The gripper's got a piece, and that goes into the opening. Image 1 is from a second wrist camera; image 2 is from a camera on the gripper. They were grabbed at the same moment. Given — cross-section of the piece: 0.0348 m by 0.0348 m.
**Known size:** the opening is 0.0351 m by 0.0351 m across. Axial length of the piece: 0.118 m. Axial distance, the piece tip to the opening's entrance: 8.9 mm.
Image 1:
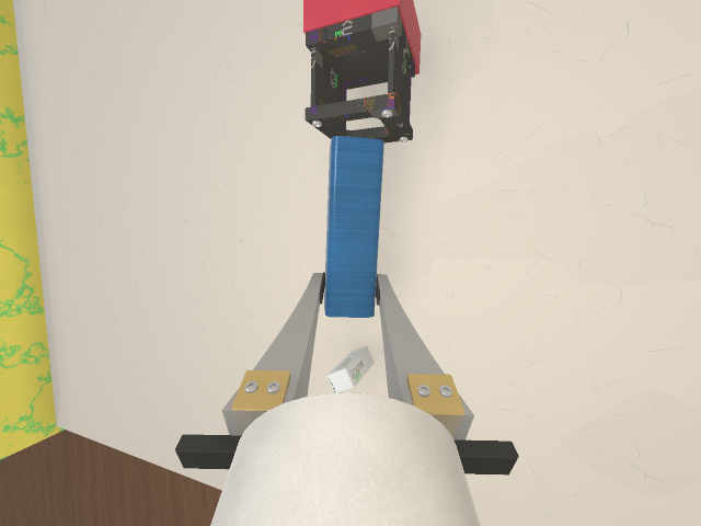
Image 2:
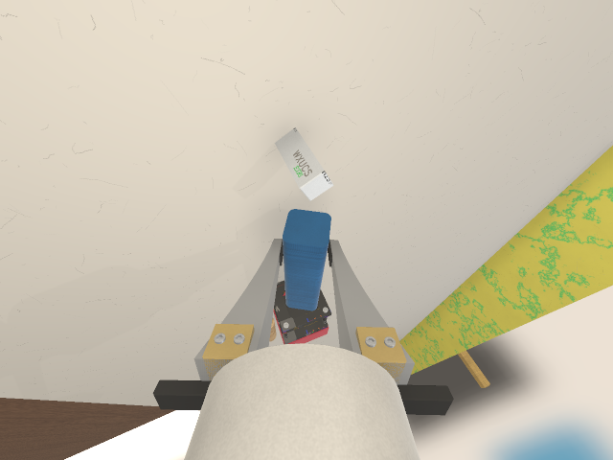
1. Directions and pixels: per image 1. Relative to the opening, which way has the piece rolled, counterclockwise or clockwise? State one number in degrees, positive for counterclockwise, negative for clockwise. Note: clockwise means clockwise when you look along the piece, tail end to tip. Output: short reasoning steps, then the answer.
Across its tip, its midline runs from (330, 143) to (380, 147)
Matched to the opening, that would run from (333, 146) to (379, 143)
So it's rolled about 30° clockwise
=> -30

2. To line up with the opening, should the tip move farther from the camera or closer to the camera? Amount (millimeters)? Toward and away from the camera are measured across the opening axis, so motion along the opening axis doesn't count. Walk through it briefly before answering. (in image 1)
Image 1: tip at (355, 145), opening at (360, 130)
Image 2: tip at (303, 294), opening at (300, 299)
Let g be the gap along the axis, d the offset away from image 1's camera, and s the offset to the right in image 1
s ≈ -3.2 mm
In image 1 it looks 9.3 mm out along the axis: 0.94 g + 0.34 d = 9.3
In image 2 it looks 5.9 mm out along the axis: 0.38 g + 0.93 d + 0.01 s = 5.9
Solving: g = 8.9 mm, d = 2.7 mm
=> closer, 2.7 mm

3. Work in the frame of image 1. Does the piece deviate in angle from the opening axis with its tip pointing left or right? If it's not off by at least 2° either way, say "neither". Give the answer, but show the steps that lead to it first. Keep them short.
Tip at (355, 145)
50 mm back along its center line: (352, 218)
If it were straight, that would be at (353, 217)
The difference has a component of 1.7 px left
At about 1.4 px/mm, that's 1.7 / 1.4 = 1.2 mm
Its tail end leans asin(1.2 / 50) = 1° that way, so its tip points right
=> neither

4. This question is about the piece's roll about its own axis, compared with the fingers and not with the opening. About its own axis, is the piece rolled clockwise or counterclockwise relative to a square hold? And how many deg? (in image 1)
clockwise, 7°

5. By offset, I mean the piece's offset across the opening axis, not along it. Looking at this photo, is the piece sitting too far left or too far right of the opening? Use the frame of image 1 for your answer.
It's sitting too far left.

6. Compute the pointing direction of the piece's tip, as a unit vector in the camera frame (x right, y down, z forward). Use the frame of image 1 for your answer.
[0.05, -0.99, -0.12]

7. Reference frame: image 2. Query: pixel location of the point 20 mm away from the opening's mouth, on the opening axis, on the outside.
(300, 292)

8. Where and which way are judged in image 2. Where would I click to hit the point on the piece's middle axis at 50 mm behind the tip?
(304, 271)

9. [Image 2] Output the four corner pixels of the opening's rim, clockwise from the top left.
(280, 291), (308, 281), (320, 308), (290, 319)

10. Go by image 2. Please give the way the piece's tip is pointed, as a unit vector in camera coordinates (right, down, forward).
[-0.04, 0.64, 0.77]

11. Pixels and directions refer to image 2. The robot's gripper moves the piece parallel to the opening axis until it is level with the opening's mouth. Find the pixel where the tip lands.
(303, 297)

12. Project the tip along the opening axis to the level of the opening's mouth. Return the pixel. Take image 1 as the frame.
(355, 131)
